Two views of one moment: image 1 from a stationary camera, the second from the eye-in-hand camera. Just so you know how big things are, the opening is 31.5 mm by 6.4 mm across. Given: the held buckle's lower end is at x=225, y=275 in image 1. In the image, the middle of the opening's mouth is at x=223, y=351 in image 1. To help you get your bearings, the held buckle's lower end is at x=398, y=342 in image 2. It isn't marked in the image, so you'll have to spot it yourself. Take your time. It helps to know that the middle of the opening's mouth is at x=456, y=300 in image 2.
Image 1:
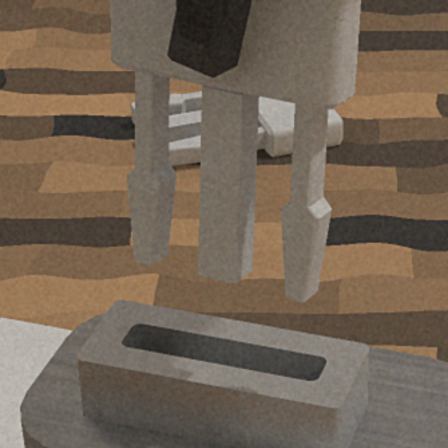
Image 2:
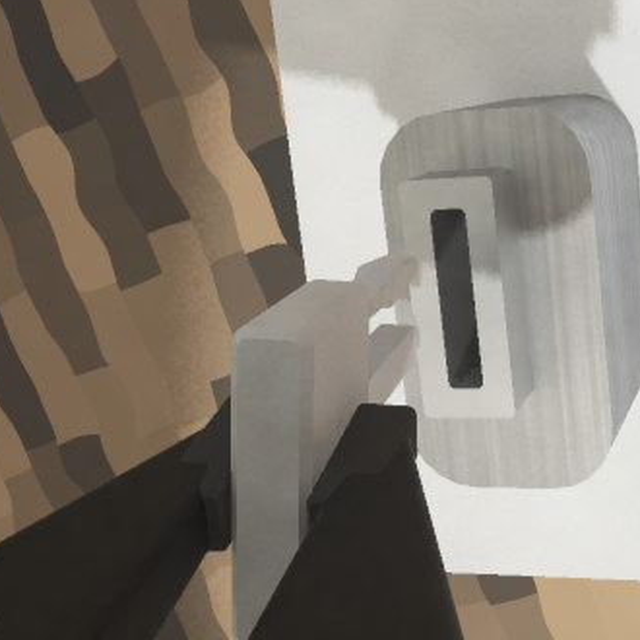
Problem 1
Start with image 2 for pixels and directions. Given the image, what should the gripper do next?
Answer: Tilt the held buckle's rear end 10 degrees left, pivoting on its tip. Turn it 8 degrees counterclockwise, as seen from its rear end. Move the held buckle 3.1 mm right and 2.3 mm up in the image. Then slide it straight in.
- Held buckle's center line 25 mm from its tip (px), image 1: x=230, y=107
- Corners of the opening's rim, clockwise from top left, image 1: x=134, y=322, x=328, y=357, x=316, y=382, x=118, y=345
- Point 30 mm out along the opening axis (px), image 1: x=216, y=179
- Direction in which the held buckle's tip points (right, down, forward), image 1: [-0.07, 0.88, 0.47]
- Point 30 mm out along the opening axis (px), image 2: x=374, y=360
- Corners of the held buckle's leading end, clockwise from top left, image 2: x=382, y=254, x=417, y=256, x=412, y=428, x=379, y=426
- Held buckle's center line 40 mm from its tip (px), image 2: x=301, y=456
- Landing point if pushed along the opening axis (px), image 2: x=440, y=312
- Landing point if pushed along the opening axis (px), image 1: x=229, y=366
